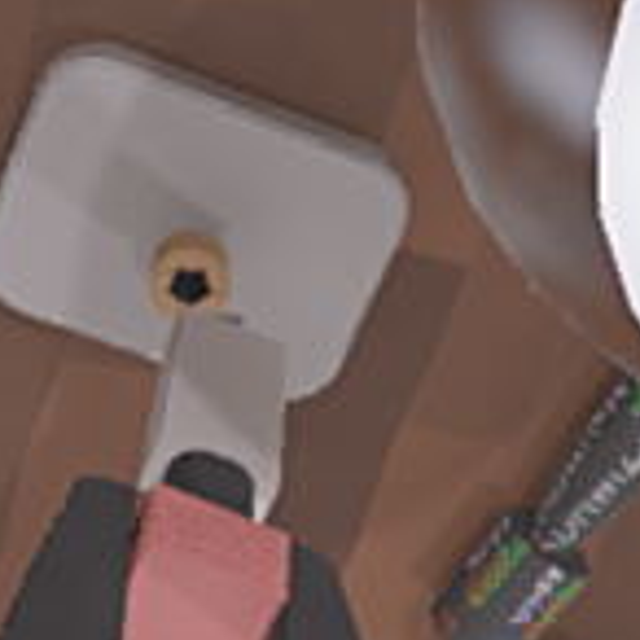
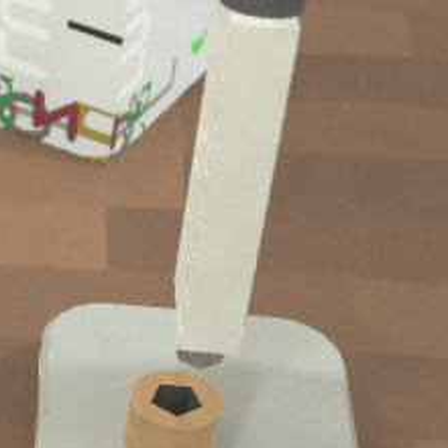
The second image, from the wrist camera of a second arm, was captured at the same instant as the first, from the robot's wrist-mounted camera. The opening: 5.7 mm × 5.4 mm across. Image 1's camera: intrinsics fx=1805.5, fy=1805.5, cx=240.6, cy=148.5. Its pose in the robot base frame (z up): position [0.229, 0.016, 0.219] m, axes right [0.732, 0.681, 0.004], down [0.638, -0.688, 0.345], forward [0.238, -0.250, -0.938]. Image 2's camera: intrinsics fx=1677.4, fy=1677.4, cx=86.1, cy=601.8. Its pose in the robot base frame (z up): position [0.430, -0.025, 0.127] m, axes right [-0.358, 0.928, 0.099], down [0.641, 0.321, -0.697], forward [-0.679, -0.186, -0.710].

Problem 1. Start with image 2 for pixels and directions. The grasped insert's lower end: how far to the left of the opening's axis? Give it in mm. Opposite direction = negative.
-1.6
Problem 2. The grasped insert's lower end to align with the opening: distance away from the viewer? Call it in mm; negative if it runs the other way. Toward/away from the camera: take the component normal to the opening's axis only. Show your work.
Image 2: tip at [198, 358], opening at [176, 399]
Image 1: tip at [228, 327], opening at [189, 286]
Let g be the gap along the axis, d the offset away from image 2's camera, and s the offset to the right in image 2
s ≈ 1.6 mm
In image 2 it looks 4.5 mm out along the axis: 0.79 g + 0.62 d = 4.5
In image 1 it looks 4.9 mm across the axis (right is positive): -0.89 d + 0.46 s = 4.9
Solving: g = 9.4 mm, d = -4.7 mm
So: 4.7
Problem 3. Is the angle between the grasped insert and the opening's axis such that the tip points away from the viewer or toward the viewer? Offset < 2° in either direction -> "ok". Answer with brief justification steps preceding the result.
Tip at [198, 358]
30 mm back along its center line: [245, 82]
If it were straight, that would be at [247, 91]
The difference has a component of 8.9 px away from the viewer
At about 5.38 px/mm, that's 8.9 / 5.38 = 1.7 mm
Its rear end leans asin(1.7 / 30) = 3° that way, so its tip points toward the viewer
So: Toward
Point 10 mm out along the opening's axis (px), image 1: [187, 321]
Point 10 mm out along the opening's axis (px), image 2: [189, 324]
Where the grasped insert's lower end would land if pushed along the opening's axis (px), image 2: [185, 429]
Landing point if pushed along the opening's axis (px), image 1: [229, 294]
